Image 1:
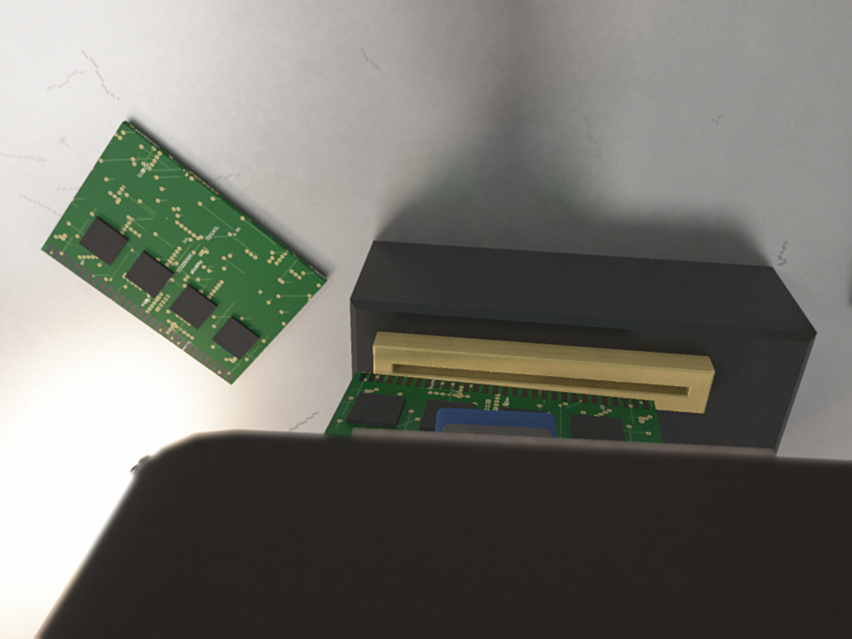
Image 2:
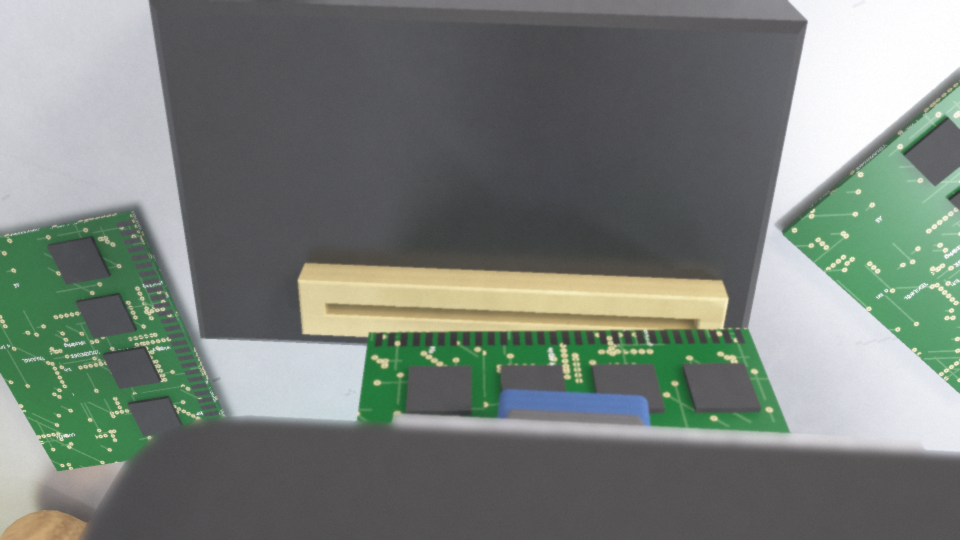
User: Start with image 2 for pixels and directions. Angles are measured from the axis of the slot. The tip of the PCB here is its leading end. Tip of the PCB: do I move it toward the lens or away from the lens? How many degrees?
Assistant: Away from the lens, 5°
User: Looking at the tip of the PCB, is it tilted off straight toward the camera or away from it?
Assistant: Toward
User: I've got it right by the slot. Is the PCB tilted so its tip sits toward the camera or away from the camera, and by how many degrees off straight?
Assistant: Tip toward the camera, 5°
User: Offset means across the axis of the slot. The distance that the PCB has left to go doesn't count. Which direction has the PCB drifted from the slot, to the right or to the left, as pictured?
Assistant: It has drifted to the right.
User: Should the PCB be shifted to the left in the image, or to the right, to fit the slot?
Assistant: It should be shifted to the left.
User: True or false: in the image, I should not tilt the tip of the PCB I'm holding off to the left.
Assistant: True
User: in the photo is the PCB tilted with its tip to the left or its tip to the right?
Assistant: left
